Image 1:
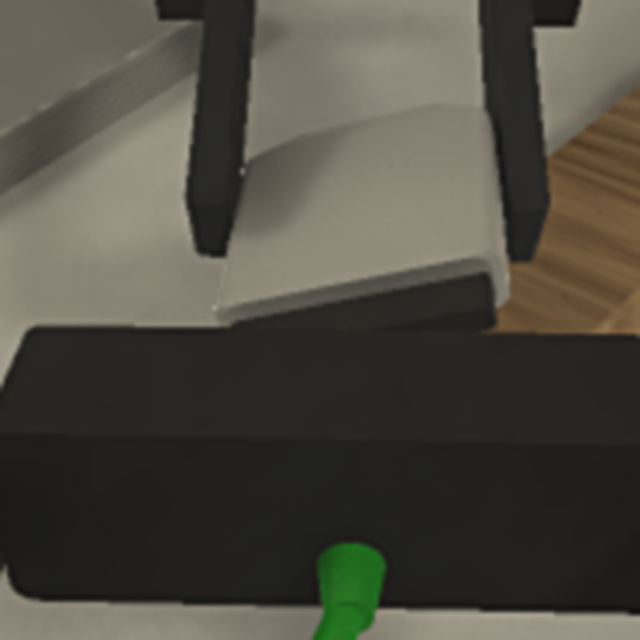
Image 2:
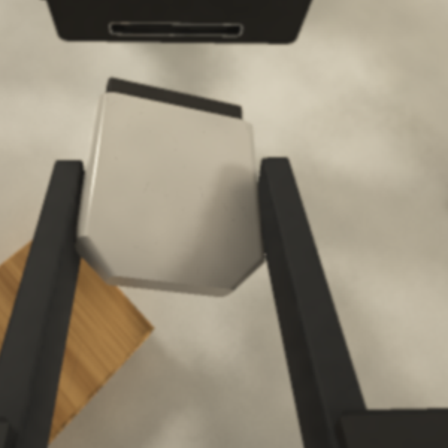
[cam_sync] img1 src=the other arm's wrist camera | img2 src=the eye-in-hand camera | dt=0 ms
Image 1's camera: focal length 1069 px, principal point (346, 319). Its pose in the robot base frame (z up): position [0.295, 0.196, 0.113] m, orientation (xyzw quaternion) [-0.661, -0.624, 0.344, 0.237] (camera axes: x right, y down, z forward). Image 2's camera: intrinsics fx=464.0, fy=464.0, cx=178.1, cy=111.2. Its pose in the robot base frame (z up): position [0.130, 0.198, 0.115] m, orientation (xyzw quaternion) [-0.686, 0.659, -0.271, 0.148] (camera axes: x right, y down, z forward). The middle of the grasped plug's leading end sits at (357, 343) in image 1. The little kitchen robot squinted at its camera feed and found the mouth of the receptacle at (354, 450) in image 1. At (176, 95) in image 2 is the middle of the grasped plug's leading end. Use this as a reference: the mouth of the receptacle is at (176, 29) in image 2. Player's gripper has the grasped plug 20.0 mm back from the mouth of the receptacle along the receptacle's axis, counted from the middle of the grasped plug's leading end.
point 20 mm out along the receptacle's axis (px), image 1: (358, 337)
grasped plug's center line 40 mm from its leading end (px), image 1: (368, 157)
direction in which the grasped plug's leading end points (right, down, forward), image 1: [-0.05, 0.68, -0.73]
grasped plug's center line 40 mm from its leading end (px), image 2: (171, 257)
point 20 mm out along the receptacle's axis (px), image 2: (175, 93)
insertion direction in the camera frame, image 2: [0.00, -0.87, 0.49]
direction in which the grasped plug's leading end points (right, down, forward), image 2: [0.02, -0.81, 0.59]
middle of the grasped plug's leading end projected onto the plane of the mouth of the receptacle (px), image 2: (176, 31)
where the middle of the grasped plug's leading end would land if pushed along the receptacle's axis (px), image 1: (353, 456)

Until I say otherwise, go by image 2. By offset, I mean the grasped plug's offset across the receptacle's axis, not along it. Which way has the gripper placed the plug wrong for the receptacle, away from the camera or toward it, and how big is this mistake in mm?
Away from the camera, 1 mm.

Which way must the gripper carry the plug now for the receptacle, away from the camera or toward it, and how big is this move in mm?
Toward the camera, 1 mm.

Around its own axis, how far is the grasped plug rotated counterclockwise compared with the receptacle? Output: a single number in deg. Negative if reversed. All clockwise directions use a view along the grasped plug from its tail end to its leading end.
-17

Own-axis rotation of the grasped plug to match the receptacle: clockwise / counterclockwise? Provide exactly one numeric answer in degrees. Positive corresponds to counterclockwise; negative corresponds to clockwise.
17

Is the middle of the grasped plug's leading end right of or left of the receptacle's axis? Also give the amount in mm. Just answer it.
0 mm

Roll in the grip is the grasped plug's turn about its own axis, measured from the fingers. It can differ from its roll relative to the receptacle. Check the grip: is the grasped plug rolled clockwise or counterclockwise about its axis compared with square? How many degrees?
clockwise, 18°

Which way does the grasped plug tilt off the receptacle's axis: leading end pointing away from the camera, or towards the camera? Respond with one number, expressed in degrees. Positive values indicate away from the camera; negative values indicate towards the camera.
7
